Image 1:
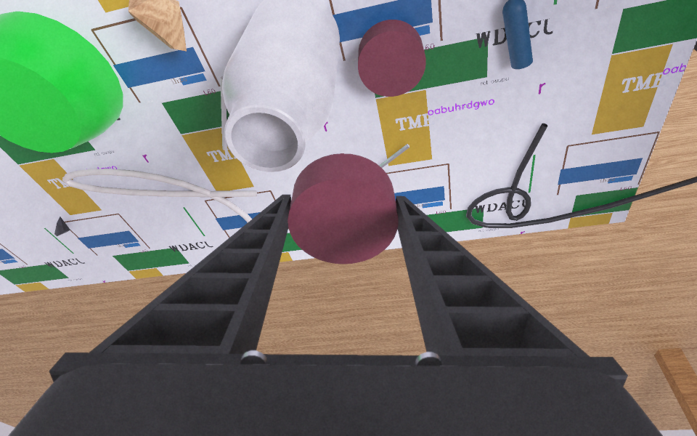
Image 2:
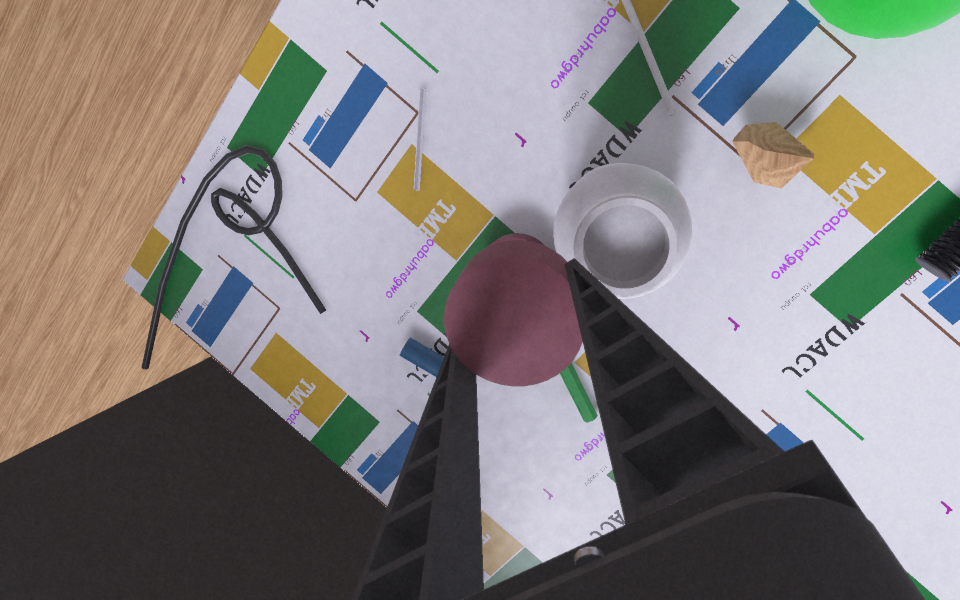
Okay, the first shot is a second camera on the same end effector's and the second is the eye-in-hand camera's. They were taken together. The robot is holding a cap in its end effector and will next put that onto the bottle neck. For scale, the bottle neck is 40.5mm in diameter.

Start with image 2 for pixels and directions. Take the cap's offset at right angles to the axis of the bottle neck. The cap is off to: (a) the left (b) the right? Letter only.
a

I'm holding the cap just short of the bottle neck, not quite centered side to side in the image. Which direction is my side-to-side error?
Leftward.

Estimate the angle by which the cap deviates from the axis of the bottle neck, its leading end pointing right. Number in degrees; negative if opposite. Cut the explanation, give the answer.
-3

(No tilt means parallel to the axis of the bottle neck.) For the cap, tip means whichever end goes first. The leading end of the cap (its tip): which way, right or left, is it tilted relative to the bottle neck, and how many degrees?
Left, 3°

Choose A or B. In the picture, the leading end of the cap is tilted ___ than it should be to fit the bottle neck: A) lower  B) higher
B

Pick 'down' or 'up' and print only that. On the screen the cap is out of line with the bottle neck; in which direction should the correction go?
up
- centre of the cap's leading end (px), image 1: [343, 197]
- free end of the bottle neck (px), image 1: [264, 141]
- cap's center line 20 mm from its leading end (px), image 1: [343, 224]
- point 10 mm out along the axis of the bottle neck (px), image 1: [261, 154]
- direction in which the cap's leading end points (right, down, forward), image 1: [0.00, -0.63, 0.78]
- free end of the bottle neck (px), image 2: [625, 247]
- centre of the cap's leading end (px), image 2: [518, 302]
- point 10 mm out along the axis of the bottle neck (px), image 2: [626, 251]
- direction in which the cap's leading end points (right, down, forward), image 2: [0.15, -0.36, 0.92]
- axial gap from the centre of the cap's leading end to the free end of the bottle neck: 28.7 mm
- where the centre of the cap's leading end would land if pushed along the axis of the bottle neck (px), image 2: [528, 285]
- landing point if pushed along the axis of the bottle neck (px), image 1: [345, 159]
